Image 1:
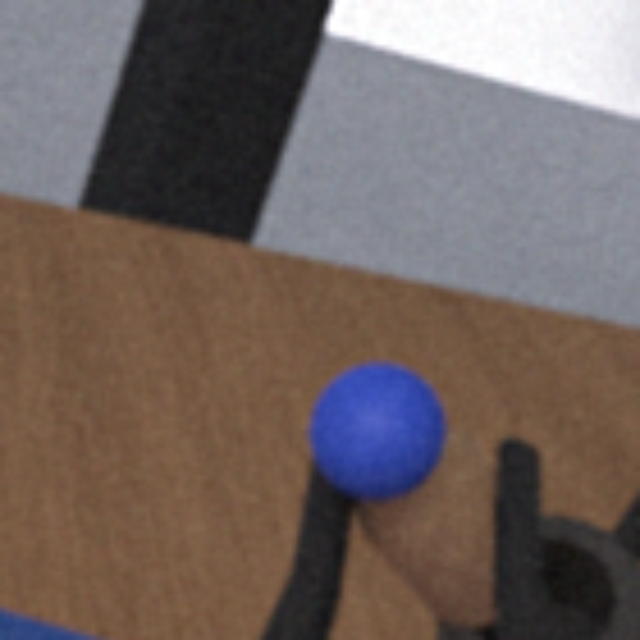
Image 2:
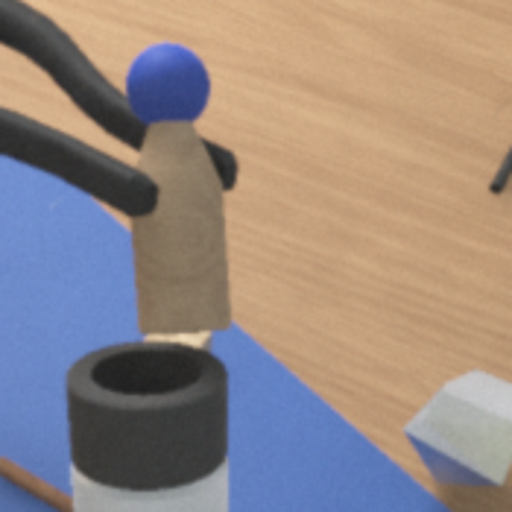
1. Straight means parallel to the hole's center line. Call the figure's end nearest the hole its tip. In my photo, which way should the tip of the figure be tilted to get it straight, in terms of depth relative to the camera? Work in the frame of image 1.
Toward the camera

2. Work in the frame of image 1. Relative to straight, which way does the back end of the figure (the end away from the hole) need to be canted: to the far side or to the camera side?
Far side

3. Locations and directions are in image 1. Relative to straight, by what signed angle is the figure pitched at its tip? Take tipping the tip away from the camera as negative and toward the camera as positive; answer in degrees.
-16.1°

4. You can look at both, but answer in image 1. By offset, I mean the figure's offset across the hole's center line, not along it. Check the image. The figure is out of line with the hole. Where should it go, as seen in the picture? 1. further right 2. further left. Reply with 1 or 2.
1

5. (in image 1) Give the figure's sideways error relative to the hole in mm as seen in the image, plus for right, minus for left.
-6.8 mm

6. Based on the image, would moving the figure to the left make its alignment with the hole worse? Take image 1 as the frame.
Yes

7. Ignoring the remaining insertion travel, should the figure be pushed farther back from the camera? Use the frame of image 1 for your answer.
No.

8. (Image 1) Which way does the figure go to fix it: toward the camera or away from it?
Toward the camera, 1.5 mm.

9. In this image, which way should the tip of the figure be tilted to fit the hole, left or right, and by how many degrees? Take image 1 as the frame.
Left, 12.9 degrees

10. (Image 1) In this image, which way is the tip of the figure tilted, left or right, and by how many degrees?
Right, 12.9 degrees
